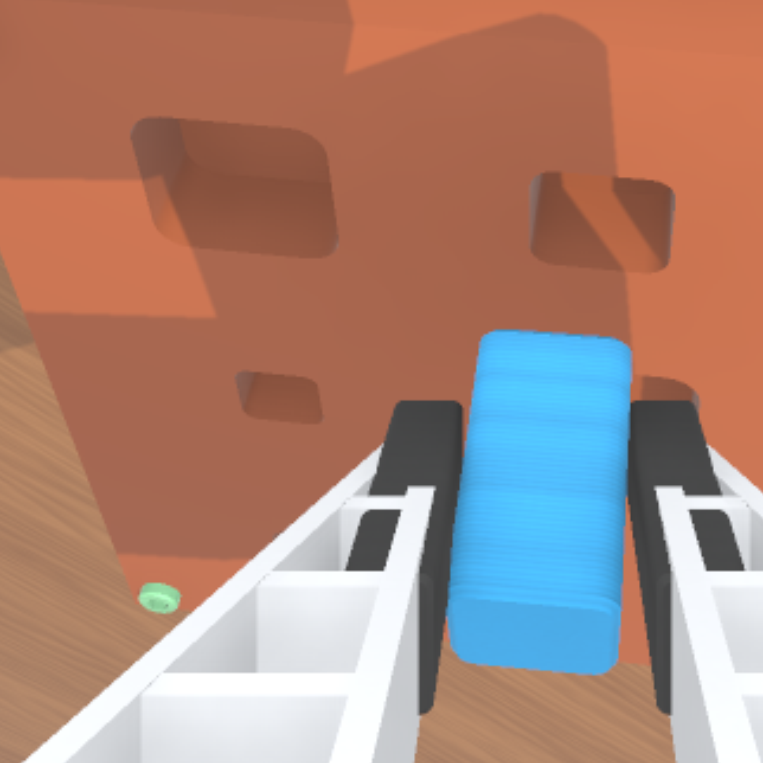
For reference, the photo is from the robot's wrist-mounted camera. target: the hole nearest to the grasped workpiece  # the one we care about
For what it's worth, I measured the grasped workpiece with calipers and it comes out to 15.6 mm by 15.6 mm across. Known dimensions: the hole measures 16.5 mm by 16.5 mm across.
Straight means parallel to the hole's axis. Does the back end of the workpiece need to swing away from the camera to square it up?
No

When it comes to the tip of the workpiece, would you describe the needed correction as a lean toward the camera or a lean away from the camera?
Away

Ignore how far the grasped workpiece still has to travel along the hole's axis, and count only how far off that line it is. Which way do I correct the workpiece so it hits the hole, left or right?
right

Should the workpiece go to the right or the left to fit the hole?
It should go to the right.

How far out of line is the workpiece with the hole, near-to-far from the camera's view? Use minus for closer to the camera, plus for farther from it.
+1.9 mm
